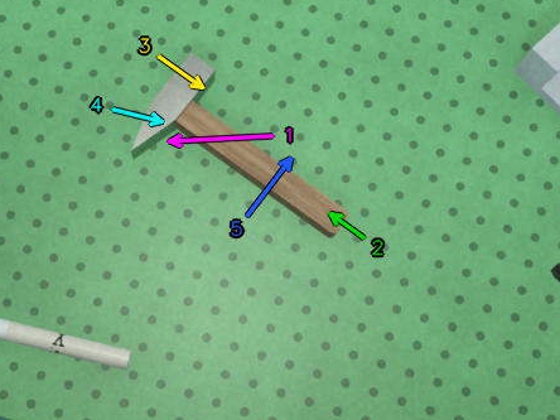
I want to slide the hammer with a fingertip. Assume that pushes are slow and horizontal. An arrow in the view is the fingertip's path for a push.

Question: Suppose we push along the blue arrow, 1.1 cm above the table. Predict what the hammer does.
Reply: It slides, and turns counterclockwise by about 20° (seen from above).
